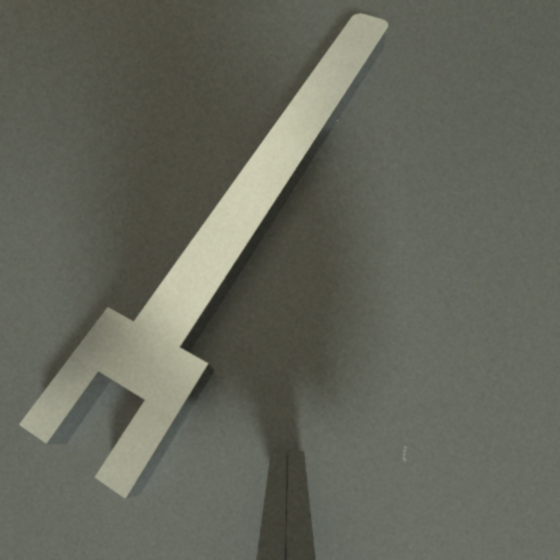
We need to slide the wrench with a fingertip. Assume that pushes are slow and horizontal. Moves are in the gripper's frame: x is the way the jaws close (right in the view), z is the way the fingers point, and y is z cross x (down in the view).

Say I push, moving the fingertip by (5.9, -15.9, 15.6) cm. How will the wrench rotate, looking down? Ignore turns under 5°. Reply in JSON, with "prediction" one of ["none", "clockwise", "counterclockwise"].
{"prediction": "none"}
